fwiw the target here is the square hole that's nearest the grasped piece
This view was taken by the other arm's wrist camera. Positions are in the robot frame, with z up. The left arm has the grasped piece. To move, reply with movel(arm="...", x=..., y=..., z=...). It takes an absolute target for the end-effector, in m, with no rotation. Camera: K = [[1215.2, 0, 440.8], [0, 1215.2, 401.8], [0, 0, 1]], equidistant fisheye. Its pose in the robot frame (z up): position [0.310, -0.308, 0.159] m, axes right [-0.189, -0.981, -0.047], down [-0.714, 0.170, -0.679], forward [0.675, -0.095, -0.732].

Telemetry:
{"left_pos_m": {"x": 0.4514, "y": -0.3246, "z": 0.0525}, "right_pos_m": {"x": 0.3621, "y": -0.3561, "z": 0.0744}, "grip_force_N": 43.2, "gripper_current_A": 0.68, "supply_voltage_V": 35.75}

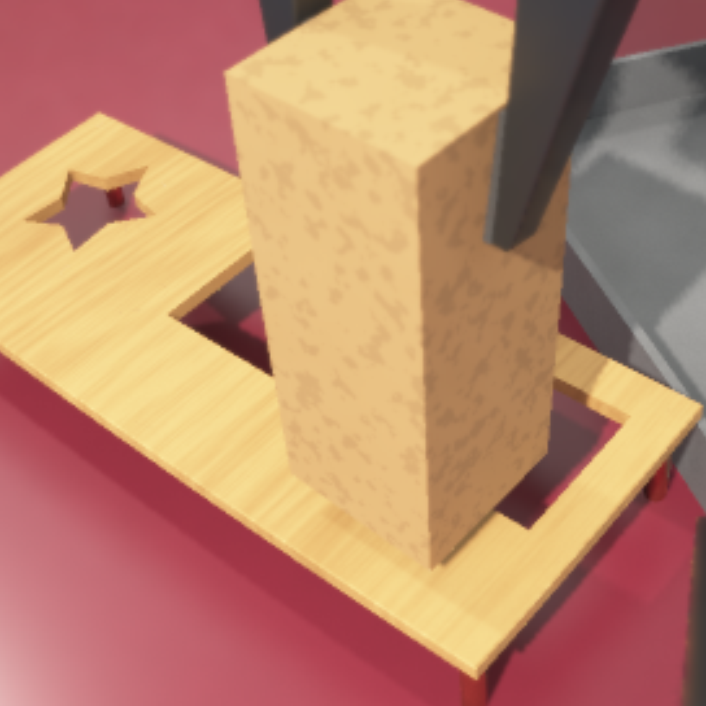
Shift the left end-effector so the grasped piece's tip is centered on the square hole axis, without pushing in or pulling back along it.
movel(arm="left", x=0.4615, y=-0.3441, z=0.0525)
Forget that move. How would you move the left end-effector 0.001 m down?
movel(arm="left", x=0.4514, y=-0.3246, z=0.0515)
